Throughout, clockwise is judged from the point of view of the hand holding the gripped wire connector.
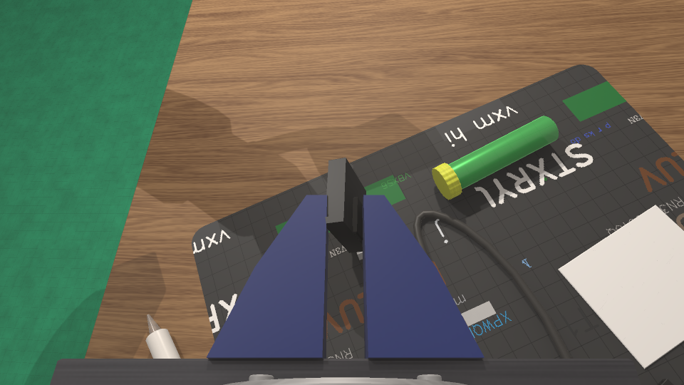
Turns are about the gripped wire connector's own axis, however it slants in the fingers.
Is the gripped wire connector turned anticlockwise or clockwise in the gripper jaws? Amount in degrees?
Anticlockwise, 19.2°
